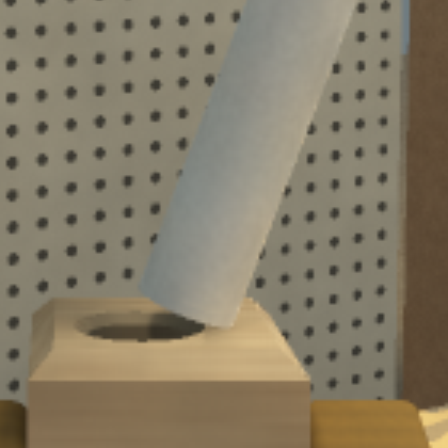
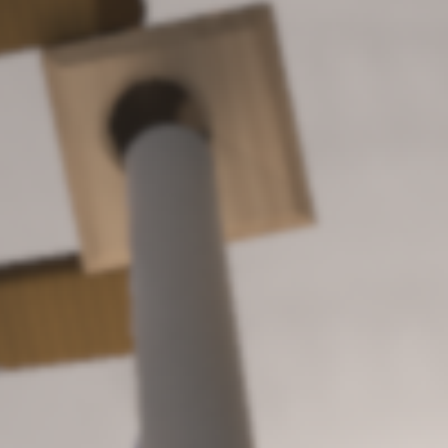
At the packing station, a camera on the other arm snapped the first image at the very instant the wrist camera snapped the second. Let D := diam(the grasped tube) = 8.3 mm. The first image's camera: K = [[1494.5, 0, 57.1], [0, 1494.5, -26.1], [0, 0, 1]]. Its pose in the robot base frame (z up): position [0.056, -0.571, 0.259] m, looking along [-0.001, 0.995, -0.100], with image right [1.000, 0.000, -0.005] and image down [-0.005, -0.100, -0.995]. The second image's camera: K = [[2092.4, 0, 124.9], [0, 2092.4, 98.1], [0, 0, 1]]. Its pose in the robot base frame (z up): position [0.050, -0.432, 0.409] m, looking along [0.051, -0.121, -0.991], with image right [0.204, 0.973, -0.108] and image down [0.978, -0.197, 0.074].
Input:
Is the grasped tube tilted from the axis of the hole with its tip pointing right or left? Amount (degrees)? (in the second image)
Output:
left, 2°
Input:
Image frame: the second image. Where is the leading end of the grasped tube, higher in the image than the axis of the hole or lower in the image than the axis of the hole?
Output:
lower
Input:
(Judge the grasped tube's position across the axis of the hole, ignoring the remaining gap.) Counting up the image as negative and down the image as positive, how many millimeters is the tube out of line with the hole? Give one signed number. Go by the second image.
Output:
+3.7 mm
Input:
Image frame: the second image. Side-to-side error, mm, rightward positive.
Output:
1.3 mm
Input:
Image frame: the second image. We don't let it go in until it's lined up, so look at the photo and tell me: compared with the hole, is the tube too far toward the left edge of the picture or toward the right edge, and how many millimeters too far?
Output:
Toward the right edge, 1.3 mm
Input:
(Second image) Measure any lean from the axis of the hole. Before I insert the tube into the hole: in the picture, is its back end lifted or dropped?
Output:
Dropped
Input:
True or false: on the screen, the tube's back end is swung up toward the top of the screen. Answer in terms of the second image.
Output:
False
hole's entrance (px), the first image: (138, 325)
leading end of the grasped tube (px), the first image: (185, 305)
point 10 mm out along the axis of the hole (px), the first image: (138, 202)
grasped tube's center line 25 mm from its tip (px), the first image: (294, 18)
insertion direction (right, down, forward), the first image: [0.00, 1.00, 0.00]
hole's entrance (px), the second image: (155, 125)
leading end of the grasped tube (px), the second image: (169, 166)
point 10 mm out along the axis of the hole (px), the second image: (156, 133)
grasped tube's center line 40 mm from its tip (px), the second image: (192, 401)
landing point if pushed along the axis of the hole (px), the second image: (169, 165)
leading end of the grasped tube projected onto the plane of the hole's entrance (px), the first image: (185, 324)
